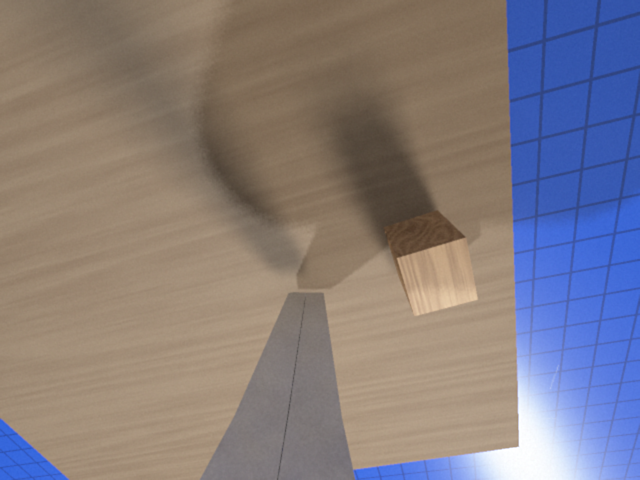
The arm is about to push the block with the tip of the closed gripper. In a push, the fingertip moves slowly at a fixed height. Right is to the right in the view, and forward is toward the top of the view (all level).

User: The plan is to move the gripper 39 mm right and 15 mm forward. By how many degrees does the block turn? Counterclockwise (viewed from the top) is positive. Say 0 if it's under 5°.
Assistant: 24

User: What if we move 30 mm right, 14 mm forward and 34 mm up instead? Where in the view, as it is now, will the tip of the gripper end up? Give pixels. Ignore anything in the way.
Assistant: (405, 332)
